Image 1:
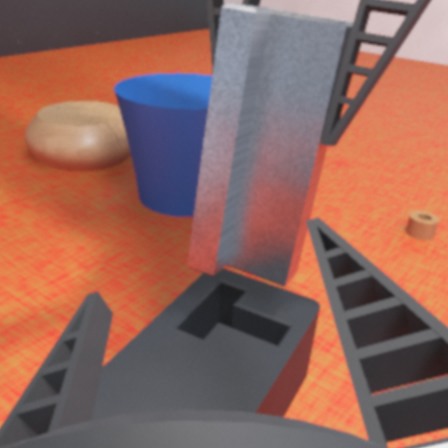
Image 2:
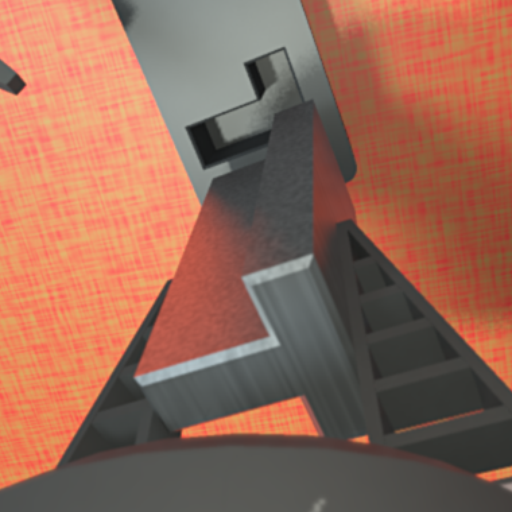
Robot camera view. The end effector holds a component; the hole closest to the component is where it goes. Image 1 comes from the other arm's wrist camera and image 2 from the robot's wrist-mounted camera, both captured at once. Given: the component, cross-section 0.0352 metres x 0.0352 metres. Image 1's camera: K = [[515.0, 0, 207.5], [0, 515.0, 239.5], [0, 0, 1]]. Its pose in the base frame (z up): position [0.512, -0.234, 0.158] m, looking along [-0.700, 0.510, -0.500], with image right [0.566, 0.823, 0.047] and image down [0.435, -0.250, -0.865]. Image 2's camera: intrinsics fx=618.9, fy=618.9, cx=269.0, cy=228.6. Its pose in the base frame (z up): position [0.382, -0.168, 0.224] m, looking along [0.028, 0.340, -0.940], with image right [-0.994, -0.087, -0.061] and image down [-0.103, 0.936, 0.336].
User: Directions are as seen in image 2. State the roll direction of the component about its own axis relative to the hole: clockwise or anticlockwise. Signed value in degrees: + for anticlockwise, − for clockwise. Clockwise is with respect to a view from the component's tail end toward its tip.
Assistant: 0.8
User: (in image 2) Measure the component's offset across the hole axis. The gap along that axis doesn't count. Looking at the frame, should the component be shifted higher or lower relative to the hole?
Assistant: Higher
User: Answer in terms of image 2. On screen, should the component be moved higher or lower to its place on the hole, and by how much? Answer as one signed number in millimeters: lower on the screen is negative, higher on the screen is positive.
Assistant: +11.2 mm
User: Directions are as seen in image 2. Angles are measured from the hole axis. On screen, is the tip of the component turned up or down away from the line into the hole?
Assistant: up
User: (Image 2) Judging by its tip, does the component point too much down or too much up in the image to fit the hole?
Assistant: up
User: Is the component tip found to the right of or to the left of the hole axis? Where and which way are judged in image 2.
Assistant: right
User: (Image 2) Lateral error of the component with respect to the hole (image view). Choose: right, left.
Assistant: Right
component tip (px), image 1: (248, 266)
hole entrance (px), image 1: (240, 317)
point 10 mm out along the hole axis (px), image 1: (242, 295)
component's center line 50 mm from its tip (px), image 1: (272, 140)
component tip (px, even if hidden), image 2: (277, 175)
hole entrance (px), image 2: (249, 128)
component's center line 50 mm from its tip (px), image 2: (265, 258)
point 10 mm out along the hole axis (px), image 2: (246, 134)
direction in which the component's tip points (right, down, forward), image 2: [0.06, -0.44, 0.90]
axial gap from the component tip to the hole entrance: 13.8 mm
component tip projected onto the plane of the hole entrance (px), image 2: (279, 164)
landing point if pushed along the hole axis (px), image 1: (245, 295)
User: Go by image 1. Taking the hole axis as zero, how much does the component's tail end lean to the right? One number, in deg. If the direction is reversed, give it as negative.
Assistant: 4.5
